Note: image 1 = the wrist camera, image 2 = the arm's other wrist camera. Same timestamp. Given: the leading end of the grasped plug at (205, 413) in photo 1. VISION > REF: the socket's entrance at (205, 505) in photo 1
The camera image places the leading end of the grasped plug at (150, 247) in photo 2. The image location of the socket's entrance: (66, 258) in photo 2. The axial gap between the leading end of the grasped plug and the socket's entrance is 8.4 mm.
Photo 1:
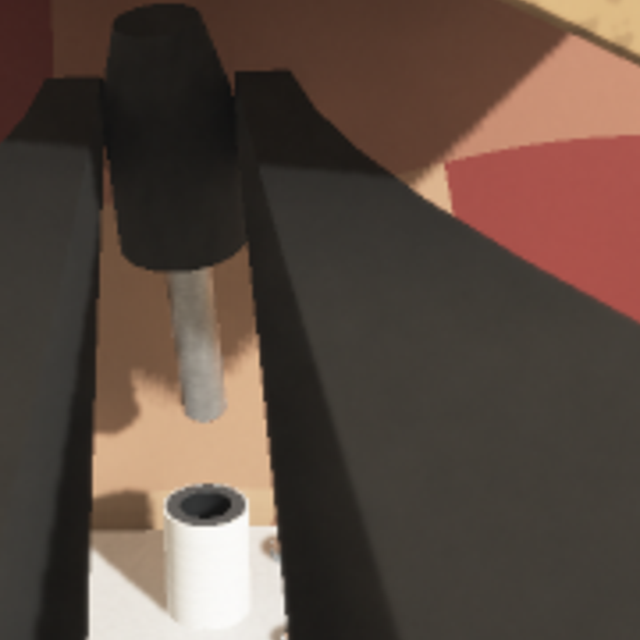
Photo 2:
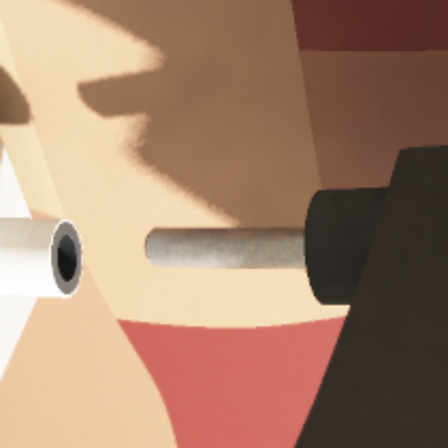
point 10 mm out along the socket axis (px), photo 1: (203, 409)
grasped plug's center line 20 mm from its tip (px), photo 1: (181, 219)
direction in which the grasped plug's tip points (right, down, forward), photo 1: [0.11, 0.89, 0.45]
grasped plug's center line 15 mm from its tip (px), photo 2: (293, 247)
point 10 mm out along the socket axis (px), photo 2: (160, 260)
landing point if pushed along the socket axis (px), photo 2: (74, 245)
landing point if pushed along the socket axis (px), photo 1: (207, 492)
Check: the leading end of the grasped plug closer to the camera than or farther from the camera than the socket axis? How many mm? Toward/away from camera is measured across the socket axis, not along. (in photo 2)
1.8 mm farther
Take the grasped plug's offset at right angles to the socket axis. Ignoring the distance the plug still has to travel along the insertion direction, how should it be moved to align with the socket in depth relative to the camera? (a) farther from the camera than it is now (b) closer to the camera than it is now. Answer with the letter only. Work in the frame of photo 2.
b
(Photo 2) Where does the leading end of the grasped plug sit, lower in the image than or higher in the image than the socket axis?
higher
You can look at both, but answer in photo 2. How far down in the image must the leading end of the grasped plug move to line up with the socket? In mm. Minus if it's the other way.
1.3
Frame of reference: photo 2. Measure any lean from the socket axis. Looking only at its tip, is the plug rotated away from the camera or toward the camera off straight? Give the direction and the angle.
Away from the camera, 8°
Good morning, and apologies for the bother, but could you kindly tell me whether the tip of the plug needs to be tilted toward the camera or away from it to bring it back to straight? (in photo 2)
Toward
